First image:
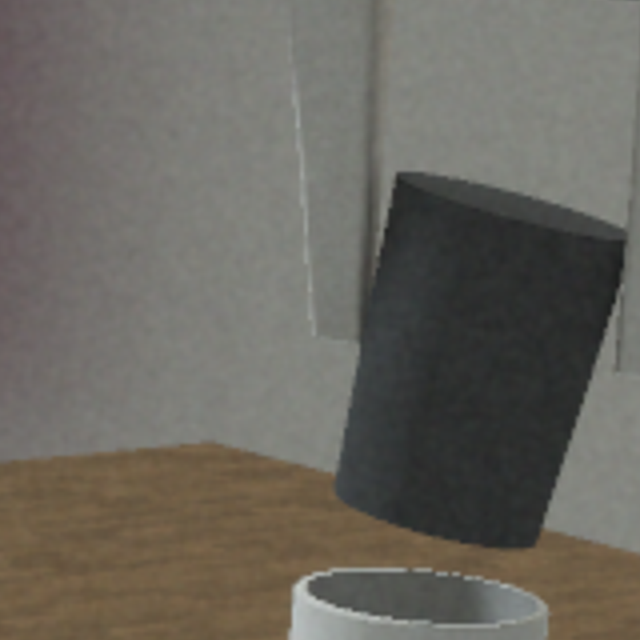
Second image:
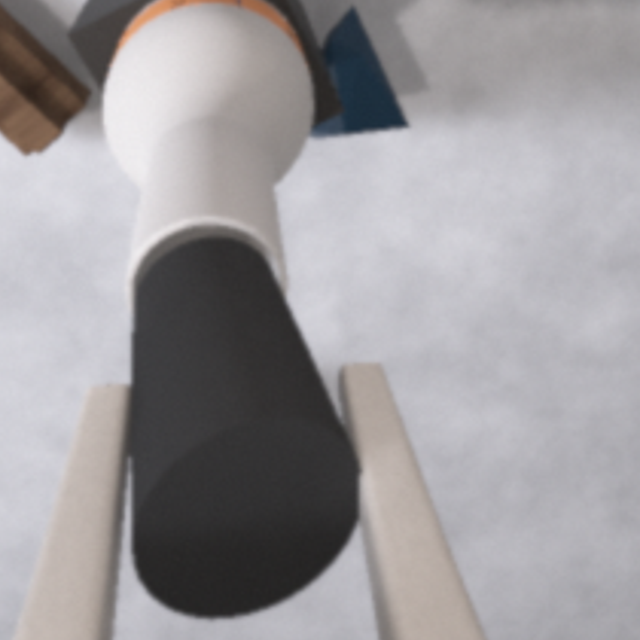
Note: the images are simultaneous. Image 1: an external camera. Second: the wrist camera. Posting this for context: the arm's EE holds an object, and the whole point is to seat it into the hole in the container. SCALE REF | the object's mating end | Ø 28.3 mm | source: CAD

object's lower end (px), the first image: [435, 515]
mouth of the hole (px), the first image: [422, 596]
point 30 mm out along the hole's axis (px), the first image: [443, 354]
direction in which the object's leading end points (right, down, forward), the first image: [-0.26, 0.93, 0.25]
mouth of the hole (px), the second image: [207, 289]
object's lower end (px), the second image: [206, 301]
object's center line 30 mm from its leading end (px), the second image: [238, 452]
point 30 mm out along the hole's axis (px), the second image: [205, 431]
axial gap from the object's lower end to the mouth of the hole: 9.2 mm
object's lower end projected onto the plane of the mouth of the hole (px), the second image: [206, 266]
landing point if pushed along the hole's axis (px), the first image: [428, 587]

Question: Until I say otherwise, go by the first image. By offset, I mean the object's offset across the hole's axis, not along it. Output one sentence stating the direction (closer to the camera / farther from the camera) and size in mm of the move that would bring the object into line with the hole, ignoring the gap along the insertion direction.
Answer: Move it 5.1 mm closer to the camera.

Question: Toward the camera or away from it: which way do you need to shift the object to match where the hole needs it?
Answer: Toward

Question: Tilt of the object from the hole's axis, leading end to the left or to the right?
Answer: left

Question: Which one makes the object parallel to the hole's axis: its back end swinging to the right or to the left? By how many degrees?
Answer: left, 9°

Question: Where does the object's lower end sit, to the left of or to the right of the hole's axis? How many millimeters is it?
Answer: right, 0.7 mm

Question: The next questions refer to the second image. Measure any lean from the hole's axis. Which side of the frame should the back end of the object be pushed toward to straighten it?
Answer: Left

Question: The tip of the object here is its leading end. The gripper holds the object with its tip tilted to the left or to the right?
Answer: The tip is tilted to the left.
